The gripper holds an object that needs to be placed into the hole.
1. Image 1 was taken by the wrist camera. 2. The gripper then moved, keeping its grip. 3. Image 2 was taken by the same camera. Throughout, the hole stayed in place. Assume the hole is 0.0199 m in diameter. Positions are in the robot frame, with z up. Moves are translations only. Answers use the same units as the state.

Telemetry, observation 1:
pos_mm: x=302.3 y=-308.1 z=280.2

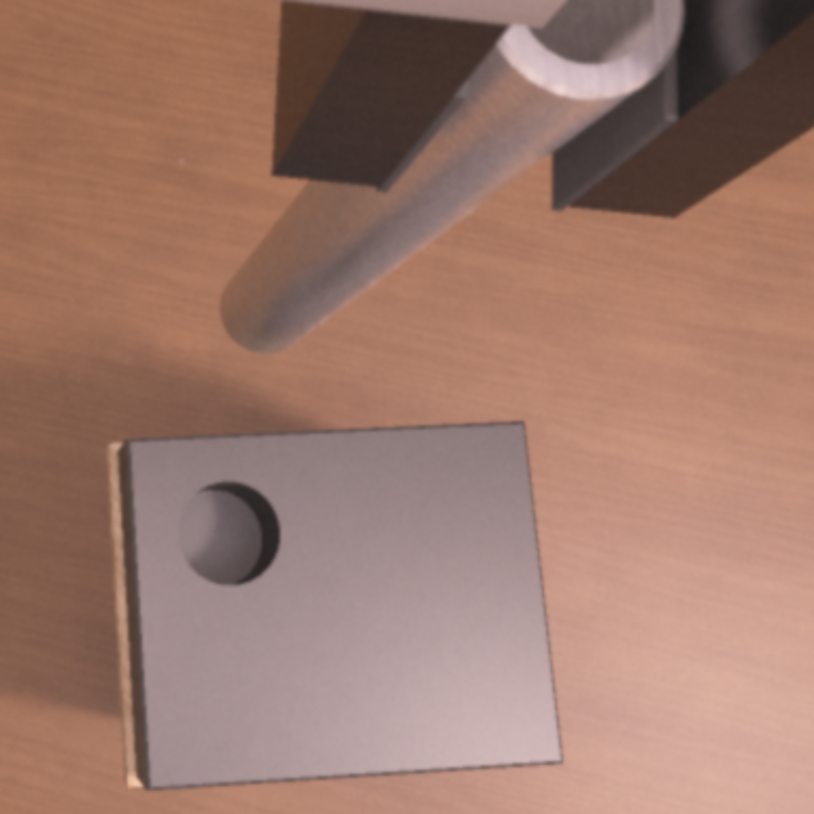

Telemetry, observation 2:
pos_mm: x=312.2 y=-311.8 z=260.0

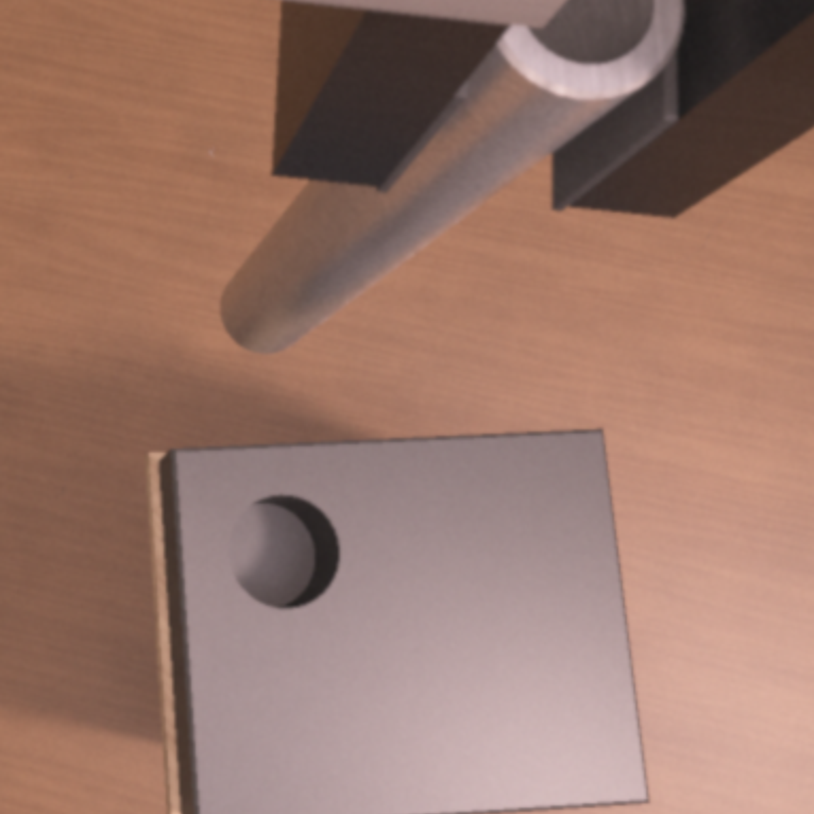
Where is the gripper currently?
x=312.2 y=-311.8 z=260.0
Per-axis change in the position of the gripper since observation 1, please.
x=9.9 y=-3.7 z=-20.2
